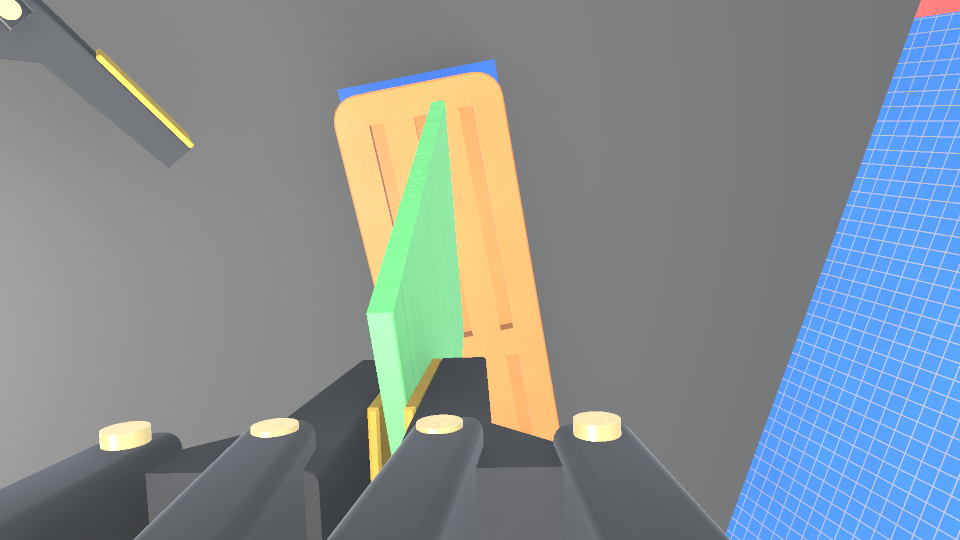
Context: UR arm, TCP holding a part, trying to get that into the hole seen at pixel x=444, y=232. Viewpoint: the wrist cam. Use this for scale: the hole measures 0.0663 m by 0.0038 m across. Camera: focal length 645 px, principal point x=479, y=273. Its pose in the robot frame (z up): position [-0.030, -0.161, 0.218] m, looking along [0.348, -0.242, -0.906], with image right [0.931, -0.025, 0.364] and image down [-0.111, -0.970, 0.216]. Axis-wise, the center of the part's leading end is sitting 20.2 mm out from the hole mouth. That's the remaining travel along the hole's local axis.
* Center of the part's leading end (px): x=449, y=228
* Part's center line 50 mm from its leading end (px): x=431, y=351
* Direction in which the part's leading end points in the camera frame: [0.03, -0.52, 0.85]
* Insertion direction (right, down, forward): [-0.06, -0.29, 0.95]
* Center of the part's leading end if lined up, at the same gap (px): x=445, y=250
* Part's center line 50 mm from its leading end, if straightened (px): x=453, y=291
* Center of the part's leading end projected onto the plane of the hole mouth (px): x=448, y=212

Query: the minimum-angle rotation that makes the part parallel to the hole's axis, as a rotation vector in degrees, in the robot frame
[-14, 5, -4]

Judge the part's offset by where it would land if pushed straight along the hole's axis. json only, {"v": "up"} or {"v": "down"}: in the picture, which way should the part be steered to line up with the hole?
{"v": "down"}

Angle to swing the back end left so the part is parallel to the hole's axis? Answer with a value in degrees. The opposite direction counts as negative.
-5

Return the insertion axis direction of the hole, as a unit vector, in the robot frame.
[0.31, 0.05, -0.95]

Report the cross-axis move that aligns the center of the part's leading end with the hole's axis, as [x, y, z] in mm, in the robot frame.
[-1.0, -5.6, -0.6]

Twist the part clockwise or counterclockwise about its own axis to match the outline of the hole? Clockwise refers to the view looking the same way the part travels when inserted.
Counterclockwise

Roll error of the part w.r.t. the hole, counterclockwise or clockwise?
Clockwise

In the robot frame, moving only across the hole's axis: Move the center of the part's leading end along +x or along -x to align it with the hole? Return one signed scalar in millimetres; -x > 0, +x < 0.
1

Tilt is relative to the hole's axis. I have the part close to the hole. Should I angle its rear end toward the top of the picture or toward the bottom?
Top

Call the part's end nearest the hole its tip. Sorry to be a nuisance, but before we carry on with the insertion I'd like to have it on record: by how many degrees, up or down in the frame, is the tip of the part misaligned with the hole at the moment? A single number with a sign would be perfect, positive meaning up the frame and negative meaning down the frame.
+14°
